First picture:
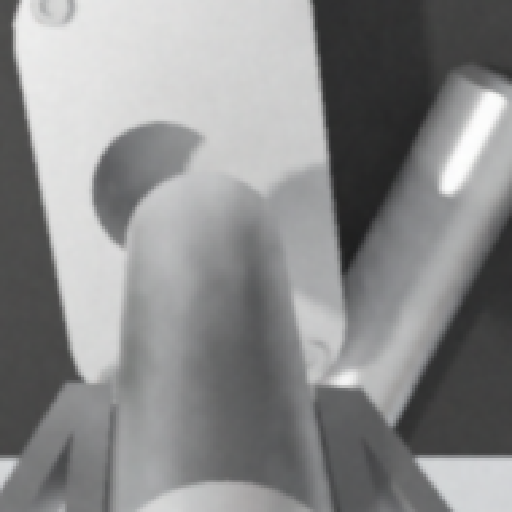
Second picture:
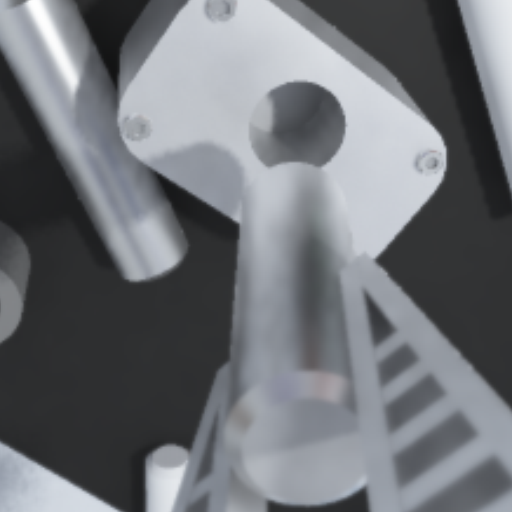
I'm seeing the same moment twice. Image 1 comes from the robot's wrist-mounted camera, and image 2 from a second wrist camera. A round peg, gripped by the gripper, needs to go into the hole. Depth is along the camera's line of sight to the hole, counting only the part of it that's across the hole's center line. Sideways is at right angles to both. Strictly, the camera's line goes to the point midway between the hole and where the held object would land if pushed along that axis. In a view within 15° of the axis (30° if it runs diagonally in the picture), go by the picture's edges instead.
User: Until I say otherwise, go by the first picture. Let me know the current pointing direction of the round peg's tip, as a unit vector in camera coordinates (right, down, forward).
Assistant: [0.01, -0.48, 0.88]

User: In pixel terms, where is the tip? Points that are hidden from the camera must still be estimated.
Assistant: (203, 239)

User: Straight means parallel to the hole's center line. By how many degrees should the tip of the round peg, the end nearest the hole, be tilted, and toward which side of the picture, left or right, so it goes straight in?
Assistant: 3° to the right

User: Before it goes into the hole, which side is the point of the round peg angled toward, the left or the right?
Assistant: It's angled toward the left.

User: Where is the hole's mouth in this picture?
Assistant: (161, 192)

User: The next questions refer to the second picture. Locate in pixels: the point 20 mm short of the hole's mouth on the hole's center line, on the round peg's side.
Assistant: (315, 170)

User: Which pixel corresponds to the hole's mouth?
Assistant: (297, 129)

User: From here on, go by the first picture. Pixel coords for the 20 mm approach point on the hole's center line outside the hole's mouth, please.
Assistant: (151, 229)

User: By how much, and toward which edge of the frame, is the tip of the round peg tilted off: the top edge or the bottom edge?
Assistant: 8° toward the top edge

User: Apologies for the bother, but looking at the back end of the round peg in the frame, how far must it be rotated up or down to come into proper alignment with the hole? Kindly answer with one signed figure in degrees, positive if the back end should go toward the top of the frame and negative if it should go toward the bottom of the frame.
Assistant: +8°

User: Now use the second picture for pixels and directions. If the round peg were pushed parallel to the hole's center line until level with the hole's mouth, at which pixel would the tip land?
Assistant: (274, 152)

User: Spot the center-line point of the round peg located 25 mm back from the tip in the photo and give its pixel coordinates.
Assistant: (297, 272)

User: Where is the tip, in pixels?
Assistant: (293, 208)

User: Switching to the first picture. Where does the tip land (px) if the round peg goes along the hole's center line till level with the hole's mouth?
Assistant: (209, 192)

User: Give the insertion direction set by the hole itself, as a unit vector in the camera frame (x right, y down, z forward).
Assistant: [0.06, -0.36, 0.93]

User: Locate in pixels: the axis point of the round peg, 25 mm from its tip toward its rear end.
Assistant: (208, 335)

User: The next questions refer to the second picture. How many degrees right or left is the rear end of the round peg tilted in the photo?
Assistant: 6° left.

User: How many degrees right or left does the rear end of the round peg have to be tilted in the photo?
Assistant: 6° right.

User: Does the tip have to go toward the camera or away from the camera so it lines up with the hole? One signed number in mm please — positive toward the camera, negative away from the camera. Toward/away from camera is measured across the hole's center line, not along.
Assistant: +3

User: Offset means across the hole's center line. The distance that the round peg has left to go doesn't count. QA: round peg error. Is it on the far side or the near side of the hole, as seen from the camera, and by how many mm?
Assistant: Far side, 3 mm
